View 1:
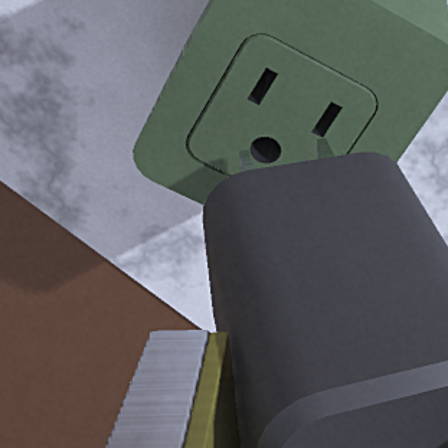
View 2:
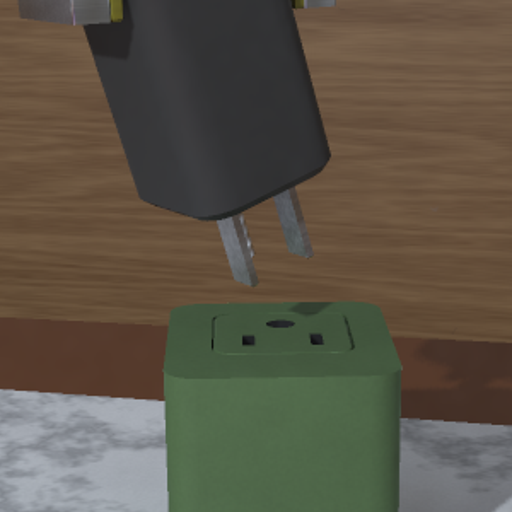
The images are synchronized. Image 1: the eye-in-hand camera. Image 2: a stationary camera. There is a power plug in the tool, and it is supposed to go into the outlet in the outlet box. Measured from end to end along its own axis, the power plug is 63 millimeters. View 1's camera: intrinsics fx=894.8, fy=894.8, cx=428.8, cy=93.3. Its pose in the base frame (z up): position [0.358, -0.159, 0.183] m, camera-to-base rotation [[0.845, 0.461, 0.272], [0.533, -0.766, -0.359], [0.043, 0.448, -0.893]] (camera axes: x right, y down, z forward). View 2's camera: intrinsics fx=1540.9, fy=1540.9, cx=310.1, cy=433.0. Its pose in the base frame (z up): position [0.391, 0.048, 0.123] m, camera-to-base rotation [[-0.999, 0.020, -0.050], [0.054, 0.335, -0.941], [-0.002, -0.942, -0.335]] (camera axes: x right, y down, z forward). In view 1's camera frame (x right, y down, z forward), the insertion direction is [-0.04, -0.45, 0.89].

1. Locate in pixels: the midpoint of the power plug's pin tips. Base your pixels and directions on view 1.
[285, 185]

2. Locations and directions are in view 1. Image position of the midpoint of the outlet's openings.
[281, 125]

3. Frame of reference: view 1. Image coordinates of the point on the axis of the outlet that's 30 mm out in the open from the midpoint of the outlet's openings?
[259, 223]

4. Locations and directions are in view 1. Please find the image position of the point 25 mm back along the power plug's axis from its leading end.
[320, 276]

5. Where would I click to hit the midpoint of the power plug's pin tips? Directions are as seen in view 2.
[260, 264]

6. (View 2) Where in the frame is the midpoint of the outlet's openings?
[281, 332]

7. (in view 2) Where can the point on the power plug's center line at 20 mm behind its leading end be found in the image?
[230, 165]

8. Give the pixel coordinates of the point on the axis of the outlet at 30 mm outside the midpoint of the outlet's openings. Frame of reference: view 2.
[280, 174]

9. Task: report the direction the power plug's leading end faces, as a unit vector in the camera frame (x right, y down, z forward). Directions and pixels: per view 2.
[0.25, 0.85, 0.47]

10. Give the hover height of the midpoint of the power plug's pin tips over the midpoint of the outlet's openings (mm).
12.6 mm

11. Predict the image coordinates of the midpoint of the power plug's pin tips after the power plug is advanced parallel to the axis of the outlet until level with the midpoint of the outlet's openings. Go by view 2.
[260, 328]

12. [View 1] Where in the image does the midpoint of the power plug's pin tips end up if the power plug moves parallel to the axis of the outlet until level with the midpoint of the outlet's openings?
[292, 148]

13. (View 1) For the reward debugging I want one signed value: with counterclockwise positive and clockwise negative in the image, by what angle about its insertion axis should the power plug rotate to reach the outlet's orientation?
-31°

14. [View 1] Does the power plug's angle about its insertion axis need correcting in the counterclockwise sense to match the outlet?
No.

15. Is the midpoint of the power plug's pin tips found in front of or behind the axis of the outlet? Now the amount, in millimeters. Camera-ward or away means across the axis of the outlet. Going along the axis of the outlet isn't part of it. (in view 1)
Behind, 4.2 mm

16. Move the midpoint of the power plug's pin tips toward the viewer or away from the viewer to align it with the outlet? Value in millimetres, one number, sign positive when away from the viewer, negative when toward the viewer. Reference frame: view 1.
-4.2

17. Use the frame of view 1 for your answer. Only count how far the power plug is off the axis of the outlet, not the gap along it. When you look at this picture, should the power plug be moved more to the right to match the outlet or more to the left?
left

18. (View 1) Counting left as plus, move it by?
2.7 mm

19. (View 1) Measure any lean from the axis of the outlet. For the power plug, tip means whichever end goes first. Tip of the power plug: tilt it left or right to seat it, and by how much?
Right by 17°

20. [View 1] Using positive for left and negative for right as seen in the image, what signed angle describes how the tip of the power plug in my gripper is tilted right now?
17°
